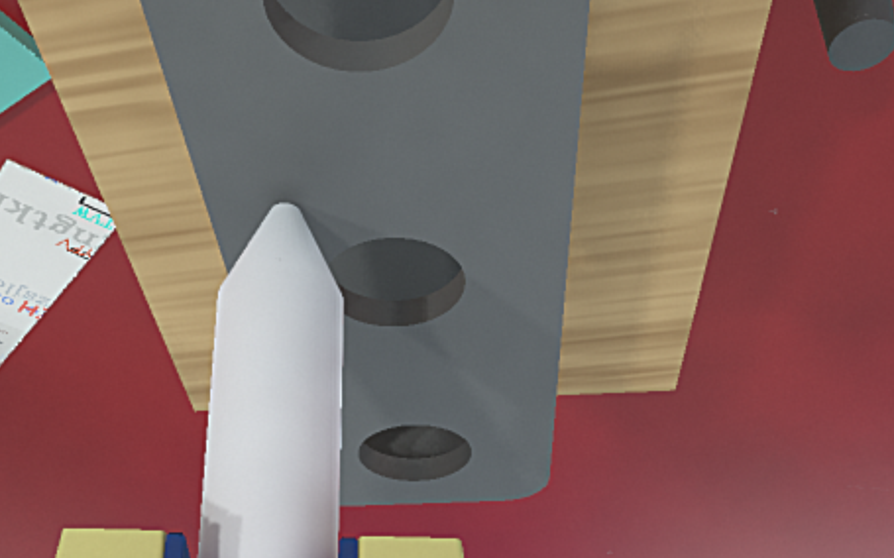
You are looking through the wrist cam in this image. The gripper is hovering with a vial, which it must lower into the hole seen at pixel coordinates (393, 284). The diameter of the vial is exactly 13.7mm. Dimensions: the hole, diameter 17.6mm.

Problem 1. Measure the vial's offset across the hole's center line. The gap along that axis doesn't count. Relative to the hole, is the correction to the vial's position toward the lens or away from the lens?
Away from the lens

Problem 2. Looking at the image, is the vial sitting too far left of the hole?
Yes

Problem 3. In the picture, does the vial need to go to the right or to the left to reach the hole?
It needs to go to the right.

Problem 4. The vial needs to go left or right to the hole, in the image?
Right
